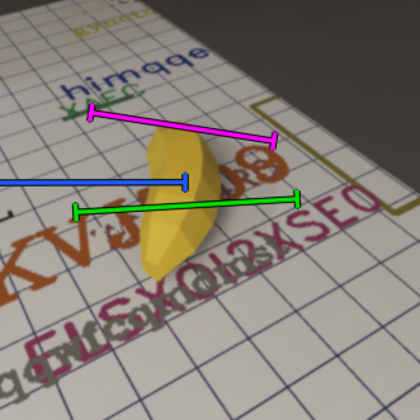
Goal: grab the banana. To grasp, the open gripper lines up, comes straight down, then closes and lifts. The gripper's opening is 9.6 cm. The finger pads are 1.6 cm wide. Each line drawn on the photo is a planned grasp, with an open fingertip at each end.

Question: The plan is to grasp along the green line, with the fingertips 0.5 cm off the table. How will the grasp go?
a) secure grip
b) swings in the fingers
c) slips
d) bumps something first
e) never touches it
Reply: a
